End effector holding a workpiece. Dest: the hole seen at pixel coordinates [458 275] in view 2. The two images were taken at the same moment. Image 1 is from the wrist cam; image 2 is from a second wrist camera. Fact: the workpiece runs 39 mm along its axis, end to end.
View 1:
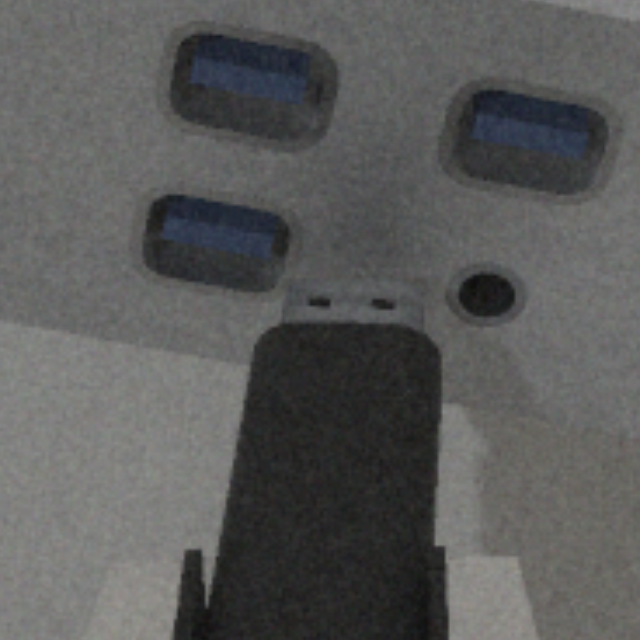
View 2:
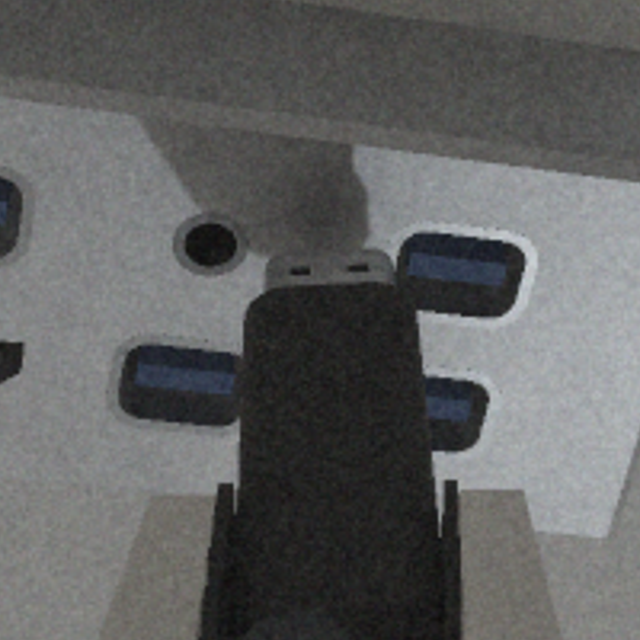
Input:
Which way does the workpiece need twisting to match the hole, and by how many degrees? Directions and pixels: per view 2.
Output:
Clockwise, 12°

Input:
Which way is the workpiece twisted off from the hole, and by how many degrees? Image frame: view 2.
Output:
Counterclockwise, 12°

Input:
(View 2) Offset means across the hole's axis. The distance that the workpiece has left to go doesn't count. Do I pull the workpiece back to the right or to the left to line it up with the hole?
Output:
right

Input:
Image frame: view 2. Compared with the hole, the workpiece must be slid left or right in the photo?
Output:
Right

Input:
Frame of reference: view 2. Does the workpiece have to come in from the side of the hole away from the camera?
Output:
No

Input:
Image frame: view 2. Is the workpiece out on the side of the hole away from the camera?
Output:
No

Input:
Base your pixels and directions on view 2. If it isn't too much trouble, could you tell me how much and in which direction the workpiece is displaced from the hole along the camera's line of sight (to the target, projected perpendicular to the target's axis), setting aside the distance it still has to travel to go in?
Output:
3.5 mm toward the camera
